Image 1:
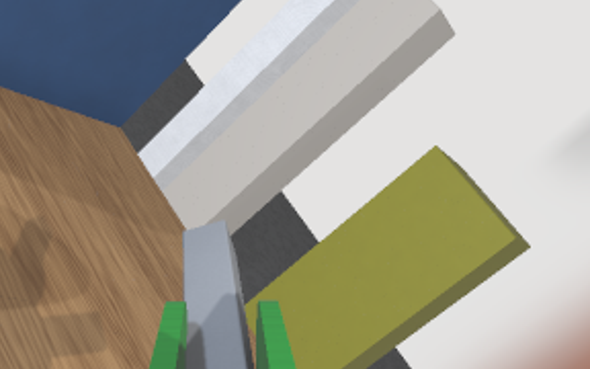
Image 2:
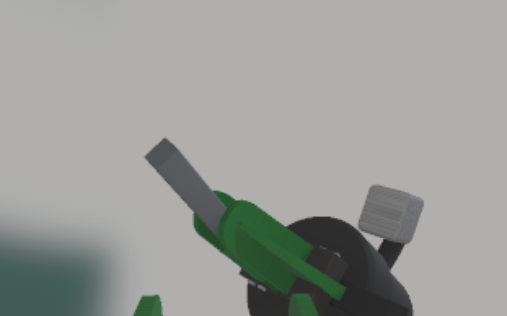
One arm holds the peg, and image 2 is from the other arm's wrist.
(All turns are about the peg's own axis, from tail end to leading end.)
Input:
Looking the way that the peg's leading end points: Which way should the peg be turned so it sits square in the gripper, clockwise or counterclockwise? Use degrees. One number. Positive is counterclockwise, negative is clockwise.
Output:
-15
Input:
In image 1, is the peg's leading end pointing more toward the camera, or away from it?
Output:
Away
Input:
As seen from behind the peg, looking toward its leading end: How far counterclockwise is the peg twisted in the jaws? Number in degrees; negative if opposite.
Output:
15
